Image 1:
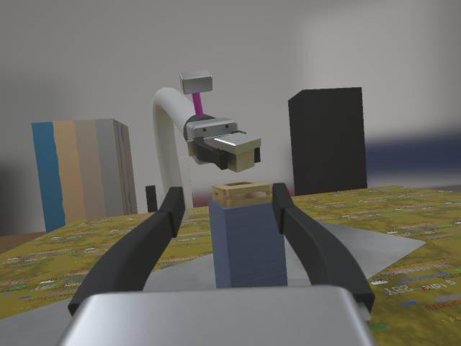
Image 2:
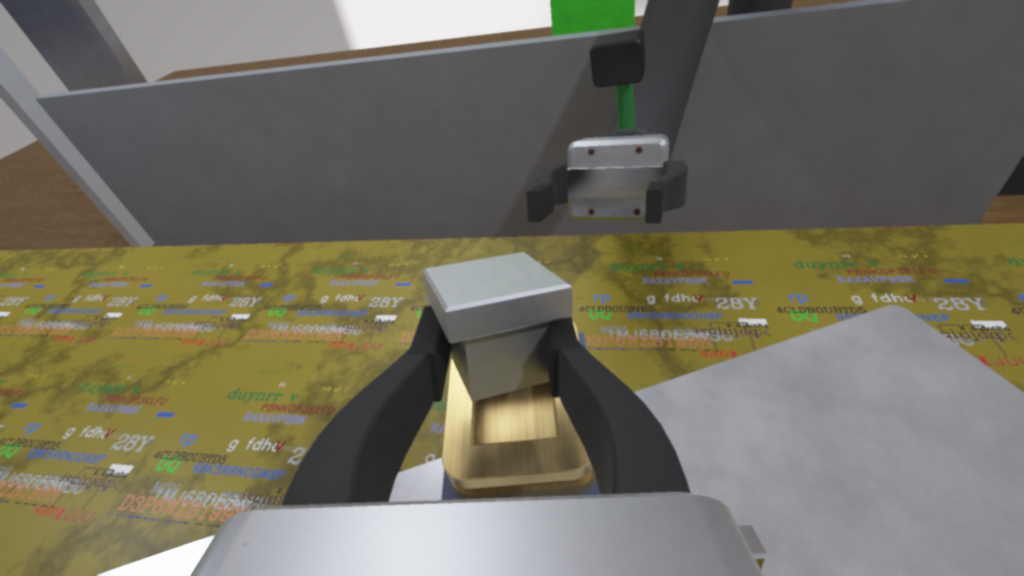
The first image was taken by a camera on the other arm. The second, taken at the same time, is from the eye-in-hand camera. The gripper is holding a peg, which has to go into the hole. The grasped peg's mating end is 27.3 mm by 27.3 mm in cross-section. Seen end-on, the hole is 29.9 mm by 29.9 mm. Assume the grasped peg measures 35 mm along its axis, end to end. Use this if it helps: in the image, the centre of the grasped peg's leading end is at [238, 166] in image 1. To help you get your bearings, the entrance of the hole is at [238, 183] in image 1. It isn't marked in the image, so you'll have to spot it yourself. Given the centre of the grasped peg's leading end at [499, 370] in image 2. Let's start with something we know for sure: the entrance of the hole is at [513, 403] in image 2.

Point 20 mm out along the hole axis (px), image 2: [505, 371]
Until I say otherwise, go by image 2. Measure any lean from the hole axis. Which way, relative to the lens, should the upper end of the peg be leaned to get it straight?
Toward the lens
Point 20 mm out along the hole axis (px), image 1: [236, 167]
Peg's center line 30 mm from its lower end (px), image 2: [492, 290]
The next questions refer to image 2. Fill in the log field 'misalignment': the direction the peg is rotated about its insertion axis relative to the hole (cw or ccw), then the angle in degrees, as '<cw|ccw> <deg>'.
ccw 21
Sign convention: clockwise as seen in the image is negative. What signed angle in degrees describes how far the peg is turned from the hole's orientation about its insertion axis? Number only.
21
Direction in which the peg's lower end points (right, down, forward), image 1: [0.04, 0.91, 0.41]
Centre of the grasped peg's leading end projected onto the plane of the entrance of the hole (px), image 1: [239, 183]
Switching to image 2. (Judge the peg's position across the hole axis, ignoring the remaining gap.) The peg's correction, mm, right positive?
2.0 mm
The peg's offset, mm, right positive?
-2.0 mm
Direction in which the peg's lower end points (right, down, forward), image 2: [0.06, 0.93, 0.37]
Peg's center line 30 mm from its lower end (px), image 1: [237, 142]
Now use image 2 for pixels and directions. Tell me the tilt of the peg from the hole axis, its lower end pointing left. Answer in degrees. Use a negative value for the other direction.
8
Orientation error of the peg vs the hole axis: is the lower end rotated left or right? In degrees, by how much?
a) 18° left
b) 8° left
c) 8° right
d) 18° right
b
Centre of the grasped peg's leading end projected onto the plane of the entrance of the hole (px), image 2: [507, 403]
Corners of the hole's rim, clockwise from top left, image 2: [475, 375], [549, 367], [556, 435], [472, 443]
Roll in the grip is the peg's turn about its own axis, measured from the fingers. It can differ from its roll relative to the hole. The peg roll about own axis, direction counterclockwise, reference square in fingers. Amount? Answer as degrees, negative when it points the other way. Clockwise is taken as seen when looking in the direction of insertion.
19
